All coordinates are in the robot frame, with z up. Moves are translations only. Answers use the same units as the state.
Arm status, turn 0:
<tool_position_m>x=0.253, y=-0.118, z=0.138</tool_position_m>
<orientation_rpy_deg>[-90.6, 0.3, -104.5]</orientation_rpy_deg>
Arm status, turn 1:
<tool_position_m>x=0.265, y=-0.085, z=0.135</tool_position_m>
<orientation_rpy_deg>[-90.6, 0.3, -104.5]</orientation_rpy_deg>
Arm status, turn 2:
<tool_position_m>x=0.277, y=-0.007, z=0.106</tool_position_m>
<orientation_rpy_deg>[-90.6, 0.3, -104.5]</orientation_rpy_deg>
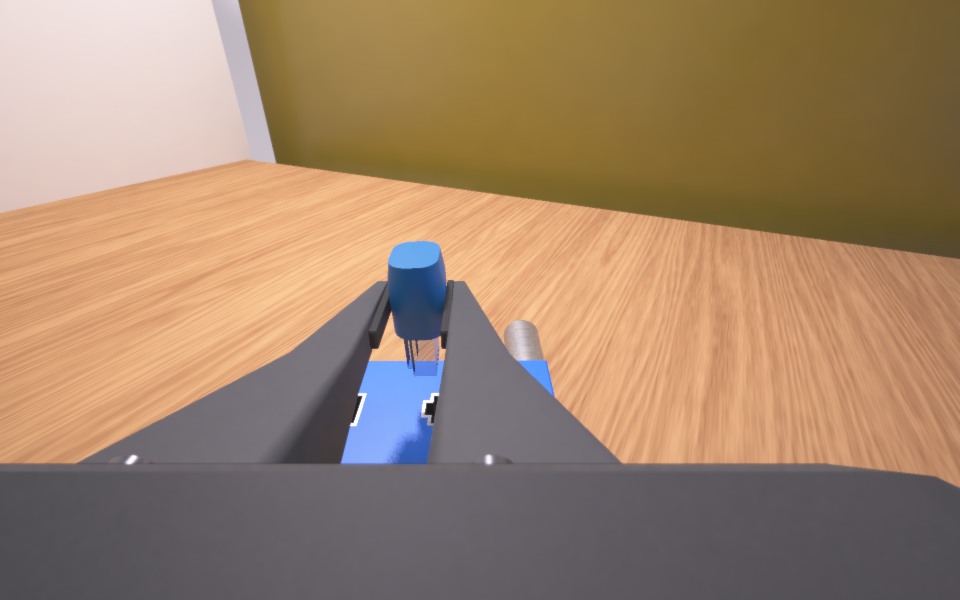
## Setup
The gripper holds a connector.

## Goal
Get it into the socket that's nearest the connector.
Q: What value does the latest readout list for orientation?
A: [-90.6, 0.3, -104.5]
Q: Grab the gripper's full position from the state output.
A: x=0.277, y=-0.007, z=0.106
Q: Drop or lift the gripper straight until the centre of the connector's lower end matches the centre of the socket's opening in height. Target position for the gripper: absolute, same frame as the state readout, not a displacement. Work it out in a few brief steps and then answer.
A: Now at x=0.277, y=-0.007, z=0.106
Move by x=0.000, y=0.000, z=-0.014
x: 0.277 + 0.000 = 0.277
y: -0.007 + 0.000 = -0.007
z: 0.106 - 0.014 = 0.092
Answer: x=0.277, y=-0.007, z=0.092
